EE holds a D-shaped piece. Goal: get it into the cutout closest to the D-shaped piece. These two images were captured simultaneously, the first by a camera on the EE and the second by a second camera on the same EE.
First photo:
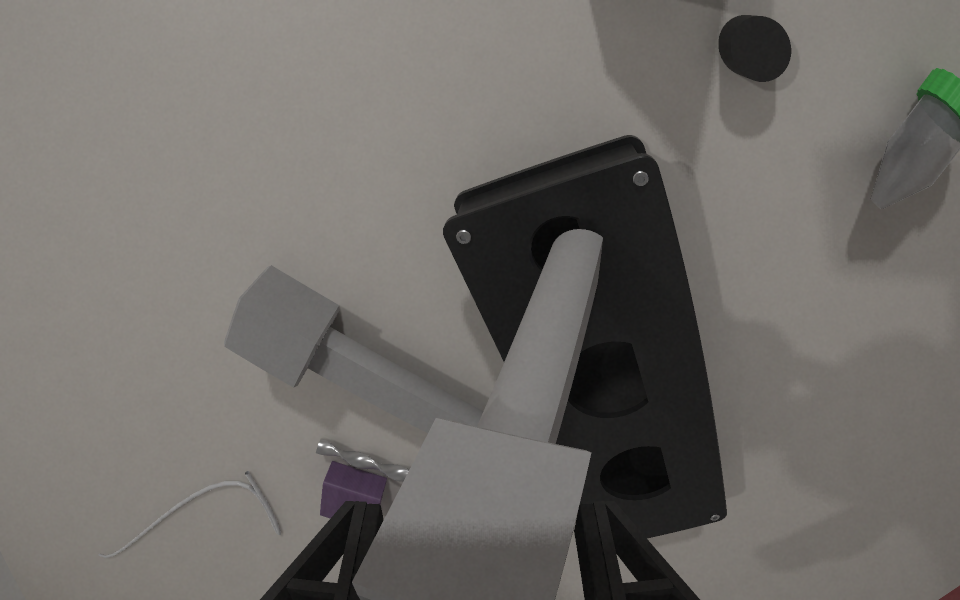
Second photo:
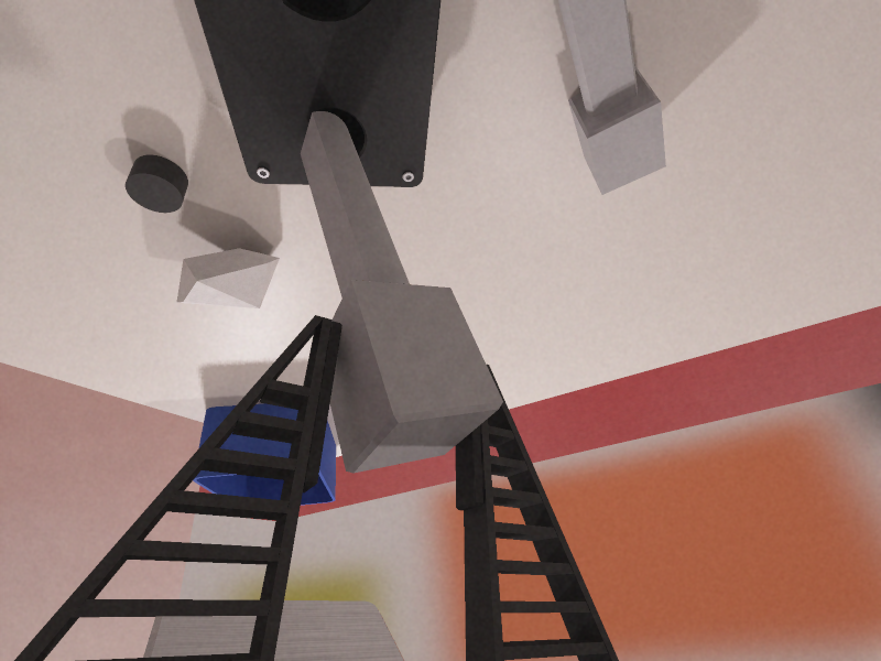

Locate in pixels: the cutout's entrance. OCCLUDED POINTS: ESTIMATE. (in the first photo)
[565, 250]

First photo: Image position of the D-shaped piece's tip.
[582, 257]

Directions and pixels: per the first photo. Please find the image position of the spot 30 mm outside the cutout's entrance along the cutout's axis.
[569, 309]

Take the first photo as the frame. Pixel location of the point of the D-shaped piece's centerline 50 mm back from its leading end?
[540, 392]

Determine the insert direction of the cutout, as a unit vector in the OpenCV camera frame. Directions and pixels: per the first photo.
[0.11, -0.51, 0.85]

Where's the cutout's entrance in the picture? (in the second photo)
[335, 138]

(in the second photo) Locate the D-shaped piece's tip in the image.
[321, 138]

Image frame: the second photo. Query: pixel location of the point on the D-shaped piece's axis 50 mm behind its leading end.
[360, 253]

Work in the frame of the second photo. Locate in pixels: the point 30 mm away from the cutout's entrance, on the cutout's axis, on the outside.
[333, 201]

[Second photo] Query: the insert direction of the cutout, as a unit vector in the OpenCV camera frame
[-0.11, -0.84, 0.53]

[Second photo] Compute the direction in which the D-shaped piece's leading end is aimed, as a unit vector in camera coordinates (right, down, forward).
[-0.34, -0.81, 0.49]

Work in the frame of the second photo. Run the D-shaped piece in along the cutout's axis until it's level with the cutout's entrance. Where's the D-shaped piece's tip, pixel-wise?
[322, 131]

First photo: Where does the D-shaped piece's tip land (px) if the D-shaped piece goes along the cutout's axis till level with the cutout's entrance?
[581, 252]

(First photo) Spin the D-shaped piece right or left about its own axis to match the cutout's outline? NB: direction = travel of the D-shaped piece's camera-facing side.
left

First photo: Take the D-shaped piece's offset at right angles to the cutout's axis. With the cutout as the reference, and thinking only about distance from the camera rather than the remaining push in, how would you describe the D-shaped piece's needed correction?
Closer to the camera

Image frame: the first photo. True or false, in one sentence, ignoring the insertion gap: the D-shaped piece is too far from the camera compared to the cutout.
True, it is too far from the camera.

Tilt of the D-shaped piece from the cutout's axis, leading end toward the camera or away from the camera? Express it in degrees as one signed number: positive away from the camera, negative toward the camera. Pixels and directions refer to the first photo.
-3

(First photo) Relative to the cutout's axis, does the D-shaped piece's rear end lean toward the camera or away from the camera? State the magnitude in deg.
away, 3°

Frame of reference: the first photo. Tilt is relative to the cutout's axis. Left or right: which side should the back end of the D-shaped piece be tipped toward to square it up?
Right

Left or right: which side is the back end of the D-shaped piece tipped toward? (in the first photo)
Left
